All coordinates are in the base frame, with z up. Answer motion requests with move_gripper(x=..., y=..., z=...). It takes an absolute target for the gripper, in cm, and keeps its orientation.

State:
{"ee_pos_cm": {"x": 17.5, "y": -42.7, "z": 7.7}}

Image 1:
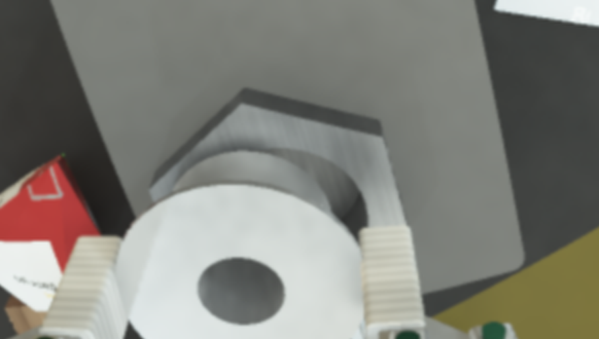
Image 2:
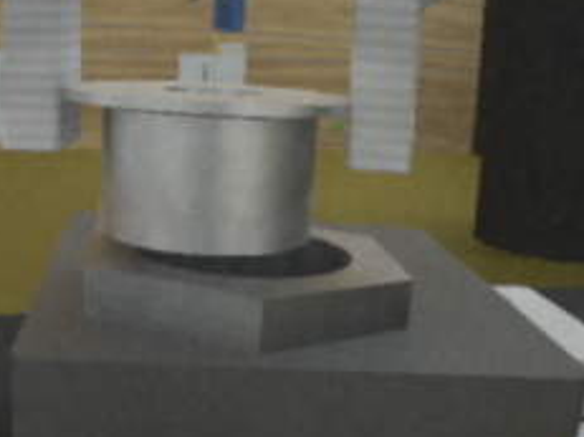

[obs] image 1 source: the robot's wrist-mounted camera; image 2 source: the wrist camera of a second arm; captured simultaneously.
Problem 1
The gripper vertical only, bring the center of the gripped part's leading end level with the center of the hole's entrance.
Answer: move_gripper(x=17.5, y=-42.7, z=7.4)
